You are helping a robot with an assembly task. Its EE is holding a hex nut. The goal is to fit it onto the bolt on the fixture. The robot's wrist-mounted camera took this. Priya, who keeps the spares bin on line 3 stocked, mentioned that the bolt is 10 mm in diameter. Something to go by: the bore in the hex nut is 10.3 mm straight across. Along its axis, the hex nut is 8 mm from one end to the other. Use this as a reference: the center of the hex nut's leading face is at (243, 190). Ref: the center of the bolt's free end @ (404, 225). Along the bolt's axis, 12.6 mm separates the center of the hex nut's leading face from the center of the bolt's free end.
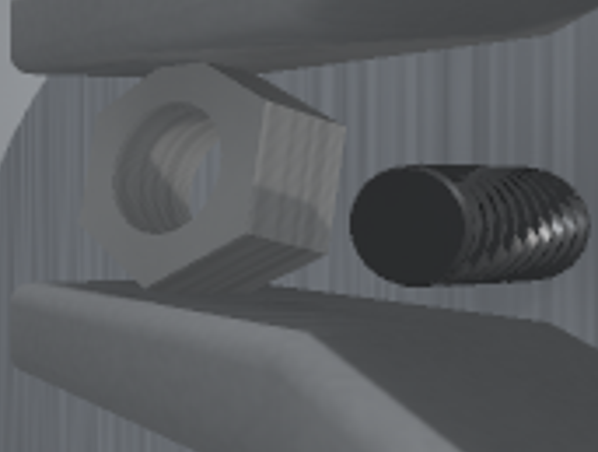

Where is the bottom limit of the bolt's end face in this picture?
(406, 286)

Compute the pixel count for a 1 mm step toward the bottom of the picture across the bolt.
12.6

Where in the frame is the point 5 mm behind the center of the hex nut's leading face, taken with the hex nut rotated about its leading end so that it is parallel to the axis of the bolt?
(195, 190)

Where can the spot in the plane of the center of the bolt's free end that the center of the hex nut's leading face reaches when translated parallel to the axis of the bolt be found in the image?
(353, 190)

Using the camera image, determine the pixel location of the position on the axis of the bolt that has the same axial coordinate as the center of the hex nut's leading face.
(292, 227)

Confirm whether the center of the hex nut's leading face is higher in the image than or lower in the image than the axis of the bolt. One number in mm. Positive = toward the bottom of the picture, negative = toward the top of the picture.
-2.9

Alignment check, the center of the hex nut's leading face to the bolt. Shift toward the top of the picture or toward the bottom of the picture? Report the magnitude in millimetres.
down, 2.9 mm

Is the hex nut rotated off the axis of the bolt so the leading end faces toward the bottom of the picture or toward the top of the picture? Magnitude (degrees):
down, 11°

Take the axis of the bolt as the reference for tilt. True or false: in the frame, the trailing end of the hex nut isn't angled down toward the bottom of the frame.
True

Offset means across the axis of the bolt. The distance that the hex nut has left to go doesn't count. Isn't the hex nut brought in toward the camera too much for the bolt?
No

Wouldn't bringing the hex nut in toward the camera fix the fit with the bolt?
Yes

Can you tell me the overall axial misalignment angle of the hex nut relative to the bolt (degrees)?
11°

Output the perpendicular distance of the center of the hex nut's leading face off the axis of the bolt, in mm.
5.1 mm
